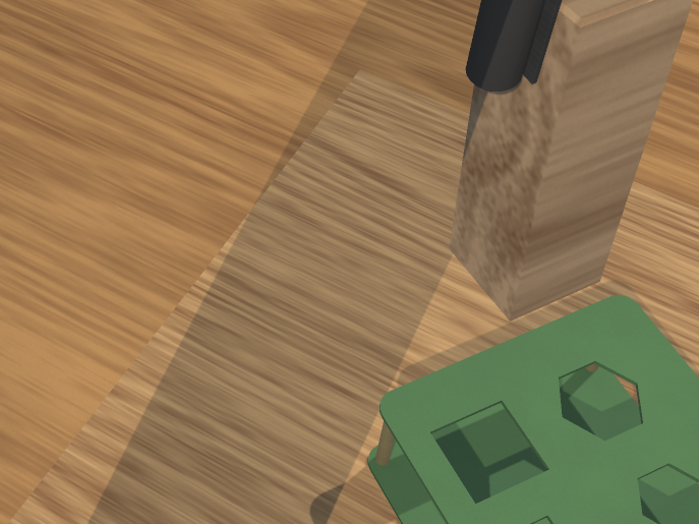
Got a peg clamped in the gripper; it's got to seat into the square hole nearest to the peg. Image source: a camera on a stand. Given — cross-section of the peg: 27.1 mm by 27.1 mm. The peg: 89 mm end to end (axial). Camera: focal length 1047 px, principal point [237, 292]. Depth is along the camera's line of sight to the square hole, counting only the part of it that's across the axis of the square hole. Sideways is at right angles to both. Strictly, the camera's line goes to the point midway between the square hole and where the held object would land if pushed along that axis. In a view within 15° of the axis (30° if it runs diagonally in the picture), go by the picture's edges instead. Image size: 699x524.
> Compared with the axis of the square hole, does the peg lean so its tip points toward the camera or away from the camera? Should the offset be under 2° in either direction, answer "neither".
Toward
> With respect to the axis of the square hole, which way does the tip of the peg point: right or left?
Right
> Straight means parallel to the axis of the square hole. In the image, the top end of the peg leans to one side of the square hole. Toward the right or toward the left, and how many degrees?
Toward the left, 4°
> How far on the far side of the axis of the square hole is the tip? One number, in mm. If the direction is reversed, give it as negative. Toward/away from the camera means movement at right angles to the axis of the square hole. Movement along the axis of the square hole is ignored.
5
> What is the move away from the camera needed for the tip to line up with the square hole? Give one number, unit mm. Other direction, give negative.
-5
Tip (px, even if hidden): [522, 267]
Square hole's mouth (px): [489, 450]
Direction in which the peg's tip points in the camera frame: [0.05, 0.63, 0.77]
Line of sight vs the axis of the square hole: 29°
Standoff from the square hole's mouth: 88 mm
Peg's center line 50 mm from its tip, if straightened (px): [571, 133]
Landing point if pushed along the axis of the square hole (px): [464, 425]
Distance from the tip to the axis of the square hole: 11 mm
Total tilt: 6°
